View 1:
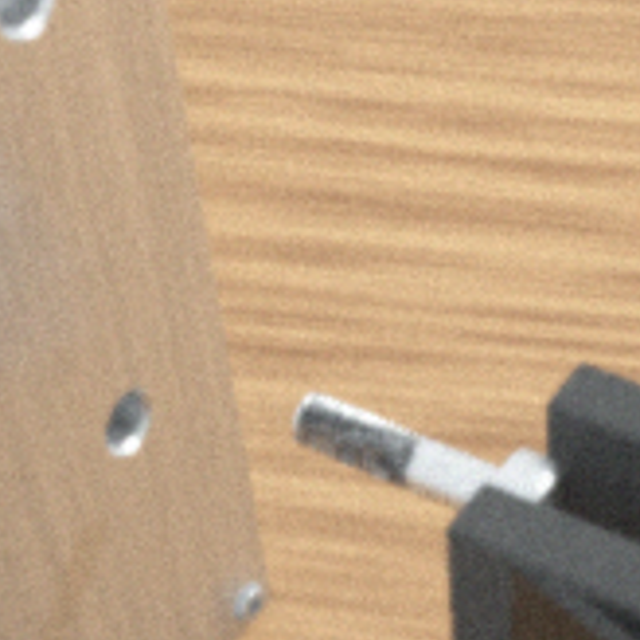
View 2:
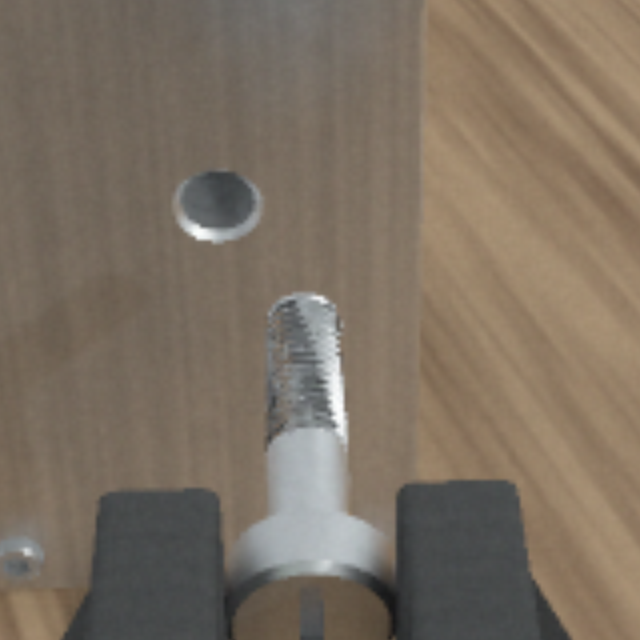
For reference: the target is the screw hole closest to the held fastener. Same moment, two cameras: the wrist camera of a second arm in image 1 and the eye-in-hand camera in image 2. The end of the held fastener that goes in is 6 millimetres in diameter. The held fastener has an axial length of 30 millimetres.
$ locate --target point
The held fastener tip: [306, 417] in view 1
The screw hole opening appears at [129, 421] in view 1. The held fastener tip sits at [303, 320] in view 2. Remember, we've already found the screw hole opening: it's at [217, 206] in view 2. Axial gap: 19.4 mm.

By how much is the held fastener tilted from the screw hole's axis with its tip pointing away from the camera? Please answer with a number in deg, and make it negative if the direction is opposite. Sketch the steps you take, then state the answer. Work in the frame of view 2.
Tip at [303, 320]
20 mm back along its center line: [308, 514]
If it were straight, that would be at [308, 514]
The difference has a component of 0.0 px away from the camera
At about 10.08 px/mm, that's 0.0 / 10.08 = 0.0 mm
Its tail end leans asin(0.0 / 20) = 0° that way
Answer: 0

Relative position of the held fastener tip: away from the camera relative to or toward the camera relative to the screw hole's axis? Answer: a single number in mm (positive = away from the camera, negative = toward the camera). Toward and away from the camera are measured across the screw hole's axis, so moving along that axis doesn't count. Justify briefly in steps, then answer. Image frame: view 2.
View 2: tip at [303, 320], screw hole at [217, 206]
View 1: tip at [306, 417], screw hole at [129, 421]
Let g be the gap along the axis, d the offset away from view 2's camera, and s the offset to the right in view 2
s ≈ 7.1 mm
In view 2 it looks 8.7 mm out along the axis: 0.62 g + 0.79 d - 0.03 s = 8.7
In view 1 it looks 17.0 mm out along the axis: 0.84 g + 0.43 d + 0.34 s = 17.0
Solving: g = 19.4 mm, d = -3.9 mm
Answer: -3.9

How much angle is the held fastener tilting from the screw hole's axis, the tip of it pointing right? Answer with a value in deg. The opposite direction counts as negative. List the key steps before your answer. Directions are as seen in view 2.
Tip at [303, 320]
20 mm back along its center line: [308, 514]
If it were straight, that would be at [308, 514]
The difference has a component of 0.0 px right
At about 14.52 px/mm, that's 0.0 / 14.52 = 0.0 mm
Its tail end leans asin(0.0 / 20) = 0° that way
Answer: 0
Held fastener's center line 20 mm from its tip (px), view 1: [466, 485]
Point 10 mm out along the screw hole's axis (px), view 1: [200, 453]
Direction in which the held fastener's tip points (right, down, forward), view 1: [-0.83, -0.39, 0.39]
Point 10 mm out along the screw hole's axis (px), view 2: [215, 280]
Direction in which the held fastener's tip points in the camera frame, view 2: [-0.03, -0.56, 0.83]
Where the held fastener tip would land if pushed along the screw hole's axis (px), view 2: [299, 170]
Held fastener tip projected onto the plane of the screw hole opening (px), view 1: [163, 357]
